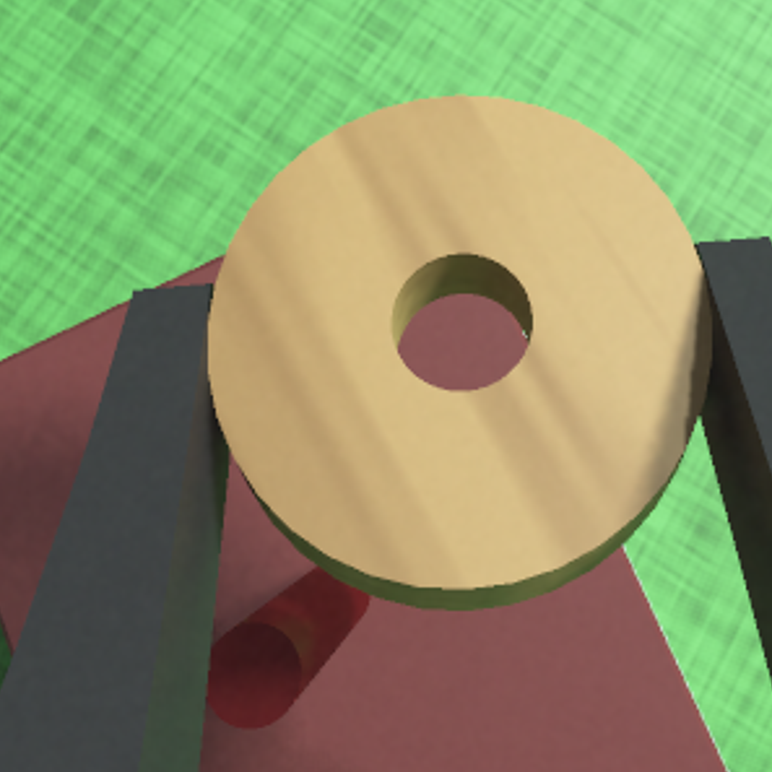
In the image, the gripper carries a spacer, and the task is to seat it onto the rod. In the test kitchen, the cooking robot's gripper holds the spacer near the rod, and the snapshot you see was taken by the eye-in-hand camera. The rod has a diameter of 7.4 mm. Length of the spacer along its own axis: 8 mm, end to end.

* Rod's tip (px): (252, 675)
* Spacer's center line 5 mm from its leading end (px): (462, 335)
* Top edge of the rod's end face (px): (255, 622)
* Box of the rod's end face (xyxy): [203, 622, 301, 729]
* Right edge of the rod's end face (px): (301, 675)
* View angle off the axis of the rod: 12.1°
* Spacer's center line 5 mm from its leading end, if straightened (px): (460, 355)
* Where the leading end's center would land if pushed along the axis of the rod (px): (469, 363)

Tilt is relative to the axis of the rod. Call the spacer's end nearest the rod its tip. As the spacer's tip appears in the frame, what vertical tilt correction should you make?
Tip tilted up

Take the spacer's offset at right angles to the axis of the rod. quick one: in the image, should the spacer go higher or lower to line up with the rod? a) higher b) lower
b
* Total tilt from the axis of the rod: 15.6°
